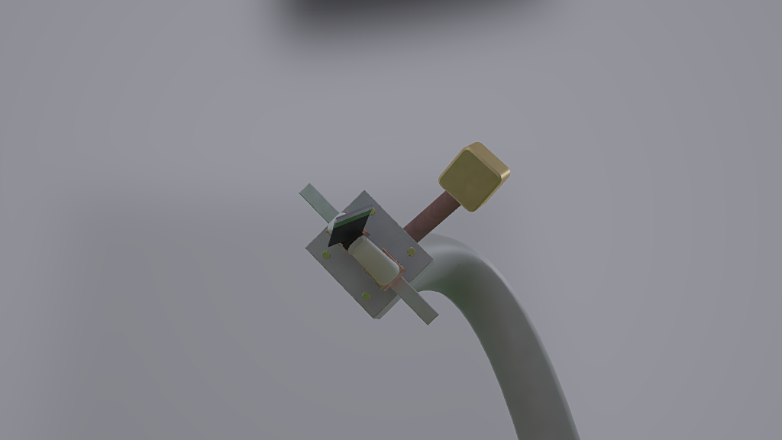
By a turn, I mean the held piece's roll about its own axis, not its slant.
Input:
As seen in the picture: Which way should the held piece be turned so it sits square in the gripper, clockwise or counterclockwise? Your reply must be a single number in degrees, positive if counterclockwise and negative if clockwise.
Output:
19

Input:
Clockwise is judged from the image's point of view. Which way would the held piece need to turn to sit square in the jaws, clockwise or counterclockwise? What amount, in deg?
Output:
counterclockwise, 19°
